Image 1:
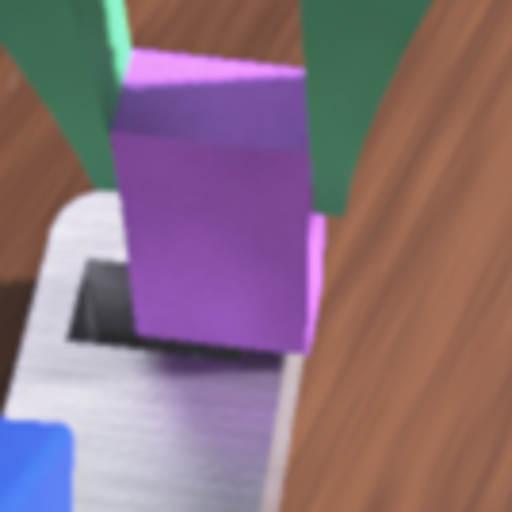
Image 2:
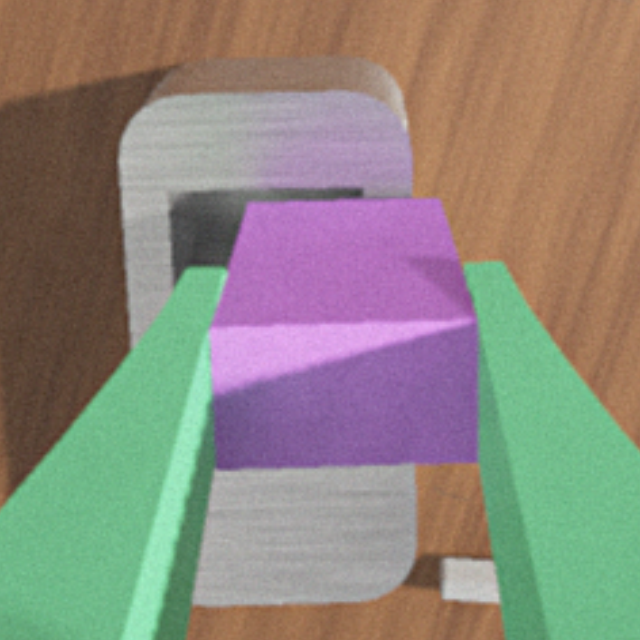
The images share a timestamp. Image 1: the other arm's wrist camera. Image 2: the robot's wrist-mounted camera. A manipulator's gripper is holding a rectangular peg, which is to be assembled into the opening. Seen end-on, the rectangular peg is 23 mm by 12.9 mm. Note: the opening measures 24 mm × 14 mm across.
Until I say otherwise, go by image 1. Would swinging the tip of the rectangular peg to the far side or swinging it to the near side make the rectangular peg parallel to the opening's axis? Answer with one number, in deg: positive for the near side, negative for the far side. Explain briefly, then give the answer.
If it were straight, the rectangular peg would be seen about 34° from end-on
It's seen about 37° from end-on
Its tail end leans 37 - 34 = 3° to the far side, so its tip points to the near side
=> -3

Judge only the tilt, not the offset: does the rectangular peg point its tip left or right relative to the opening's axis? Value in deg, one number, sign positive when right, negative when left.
-2

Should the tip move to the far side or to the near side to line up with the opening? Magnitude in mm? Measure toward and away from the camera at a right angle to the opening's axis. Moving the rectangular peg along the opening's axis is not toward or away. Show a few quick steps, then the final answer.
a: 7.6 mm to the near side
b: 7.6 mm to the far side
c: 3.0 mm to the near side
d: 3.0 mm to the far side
Image 1: tip at (230, 306), opening at (161, 308)
Image 2: tip at (345, 252), opening at (267, 242)
Let g be the gap along the axis, d the offset away from image 1's camera, and s the offset to the right in image 1
s ≈ 9.2 mm
In image 1 it looks -1.1 mm out along the axis: 0.56 g + 0.83 d - 0.03 s = -1.1
In image 2 it looks -0.7 mm out along the axis: 0.38 g - 0.8 d - 0.46 s = -0.7
Solving: g = 3.0 mm, d = -3.0 mm
=> d

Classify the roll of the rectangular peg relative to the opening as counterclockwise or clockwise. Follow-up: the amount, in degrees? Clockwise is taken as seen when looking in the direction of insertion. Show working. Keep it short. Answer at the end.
Across its tip, its midline runs from (146, 296) to (314, 316)
Matched to the opening, that would run from (146, 296) to (314, 316)
So it's rolled about 0°
=> 0°
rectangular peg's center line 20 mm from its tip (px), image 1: (225, 208)
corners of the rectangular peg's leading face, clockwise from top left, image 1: (155, 258), (321, 278), (308, 355), (137, 334)
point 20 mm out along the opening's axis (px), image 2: (251, 313)
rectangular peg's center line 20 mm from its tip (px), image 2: (345, 315)
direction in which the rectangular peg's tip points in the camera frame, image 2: [-0.03, -0.13, 0.99]
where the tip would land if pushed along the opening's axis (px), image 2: (345, 243)
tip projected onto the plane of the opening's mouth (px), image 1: (231, 318)
